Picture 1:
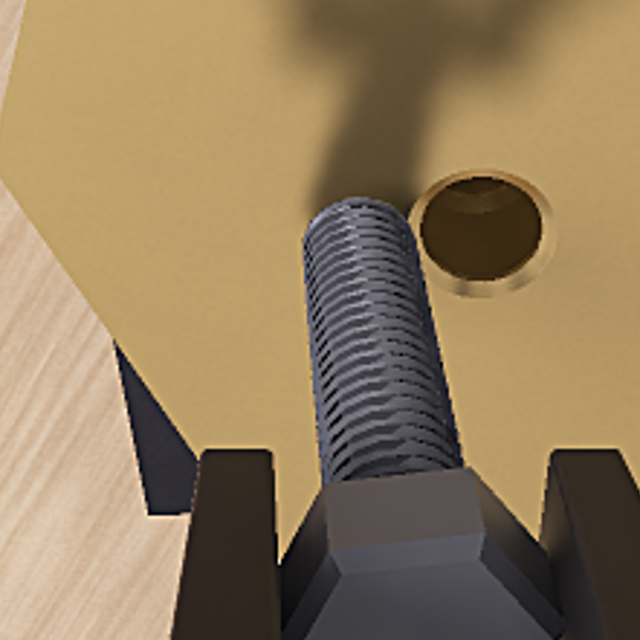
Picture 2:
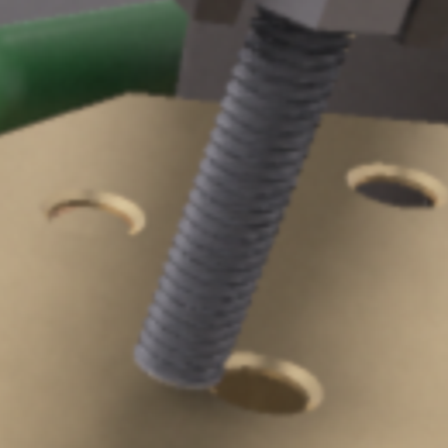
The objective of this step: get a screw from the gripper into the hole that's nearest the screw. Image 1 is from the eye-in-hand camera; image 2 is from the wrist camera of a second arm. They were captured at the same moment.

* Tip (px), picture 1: [358, 244]
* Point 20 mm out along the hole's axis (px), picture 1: [491, 345]
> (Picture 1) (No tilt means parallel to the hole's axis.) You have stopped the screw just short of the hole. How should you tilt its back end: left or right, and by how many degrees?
Left, 5.9°
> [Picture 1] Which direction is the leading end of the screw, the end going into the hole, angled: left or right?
left
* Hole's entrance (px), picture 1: [481, 235]
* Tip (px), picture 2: [176, 367]
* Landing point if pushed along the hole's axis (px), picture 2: [171, 387]
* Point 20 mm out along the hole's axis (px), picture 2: [304, 241]
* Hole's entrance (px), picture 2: [262, 383]
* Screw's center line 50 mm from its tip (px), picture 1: [411, 599]
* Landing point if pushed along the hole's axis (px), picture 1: [358, 230]
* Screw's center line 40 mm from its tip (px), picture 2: [289, 61]
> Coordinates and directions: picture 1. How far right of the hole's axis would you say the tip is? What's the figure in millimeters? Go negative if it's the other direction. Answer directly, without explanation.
-12.7
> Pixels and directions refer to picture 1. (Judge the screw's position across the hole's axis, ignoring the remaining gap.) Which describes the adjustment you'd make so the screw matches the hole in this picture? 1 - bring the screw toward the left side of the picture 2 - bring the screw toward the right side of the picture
2
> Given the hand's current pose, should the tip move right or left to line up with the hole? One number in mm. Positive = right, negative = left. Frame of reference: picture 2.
+11.1
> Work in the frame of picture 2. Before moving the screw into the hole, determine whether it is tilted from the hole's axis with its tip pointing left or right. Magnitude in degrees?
Left, 5.3 degrees
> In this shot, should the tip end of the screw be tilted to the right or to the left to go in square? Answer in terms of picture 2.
It should be tilted to the right.
